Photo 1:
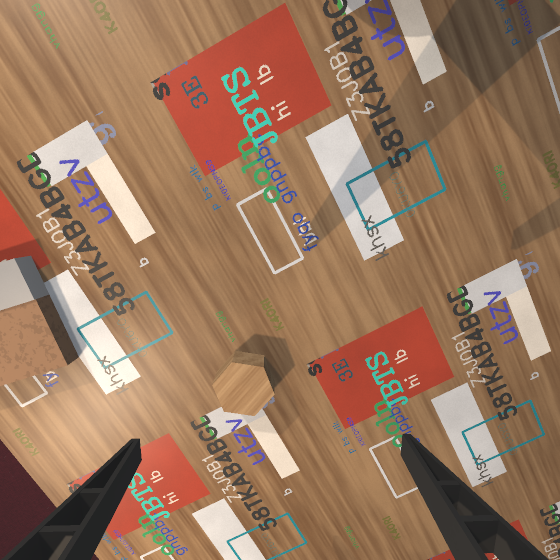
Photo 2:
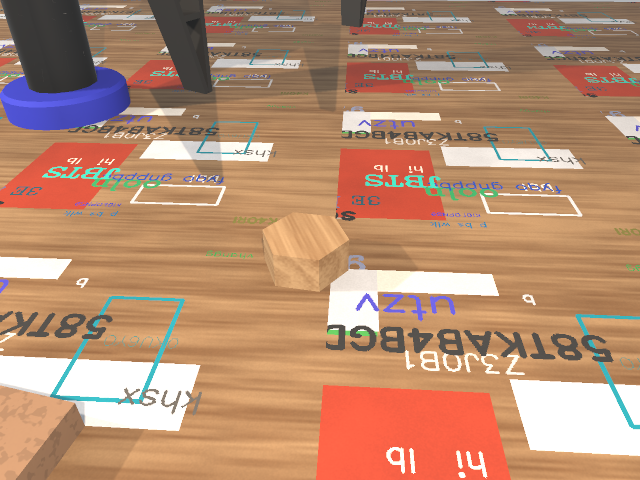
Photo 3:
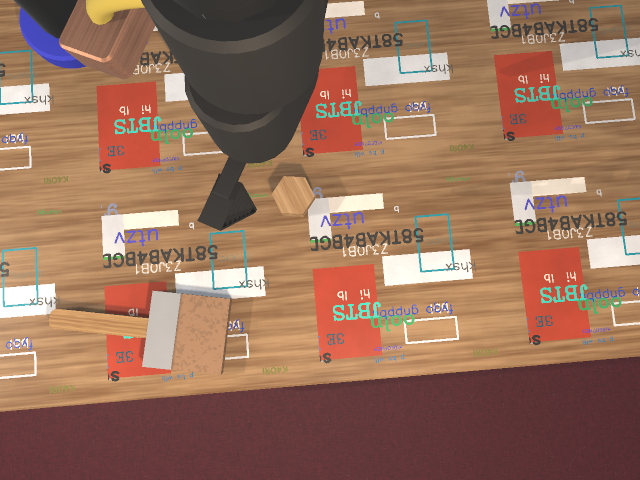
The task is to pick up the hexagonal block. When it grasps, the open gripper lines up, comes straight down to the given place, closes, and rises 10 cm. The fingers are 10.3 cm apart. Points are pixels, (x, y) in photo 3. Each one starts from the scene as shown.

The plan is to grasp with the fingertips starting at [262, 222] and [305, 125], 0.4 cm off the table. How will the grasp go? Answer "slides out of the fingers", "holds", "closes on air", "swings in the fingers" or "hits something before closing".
slides out of the fingers

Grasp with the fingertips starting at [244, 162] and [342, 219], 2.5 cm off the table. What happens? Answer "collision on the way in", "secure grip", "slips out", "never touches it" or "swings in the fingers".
never touches it

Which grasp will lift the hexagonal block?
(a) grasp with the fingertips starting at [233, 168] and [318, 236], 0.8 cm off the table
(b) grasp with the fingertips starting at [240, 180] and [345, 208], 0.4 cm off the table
(b)

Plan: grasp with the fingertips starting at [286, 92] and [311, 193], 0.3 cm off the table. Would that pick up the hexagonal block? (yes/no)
no

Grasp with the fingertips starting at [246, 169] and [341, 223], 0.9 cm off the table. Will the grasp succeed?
Yes

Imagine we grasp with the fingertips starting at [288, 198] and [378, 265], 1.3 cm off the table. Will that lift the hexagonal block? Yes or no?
No
